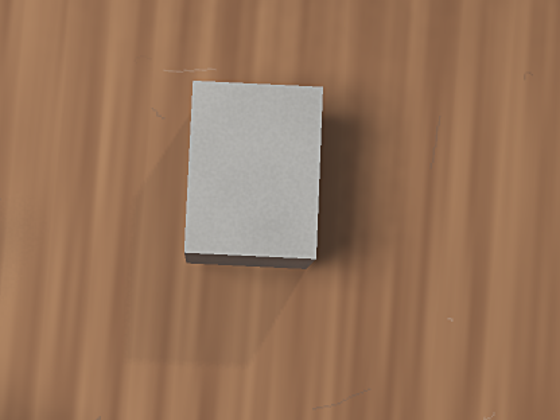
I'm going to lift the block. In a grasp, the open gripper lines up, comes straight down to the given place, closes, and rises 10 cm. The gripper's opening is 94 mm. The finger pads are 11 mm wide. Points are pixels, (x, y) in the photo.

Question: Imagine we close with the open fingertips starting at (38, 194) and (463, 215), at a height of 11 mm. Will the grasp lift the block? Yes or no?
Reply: Yes
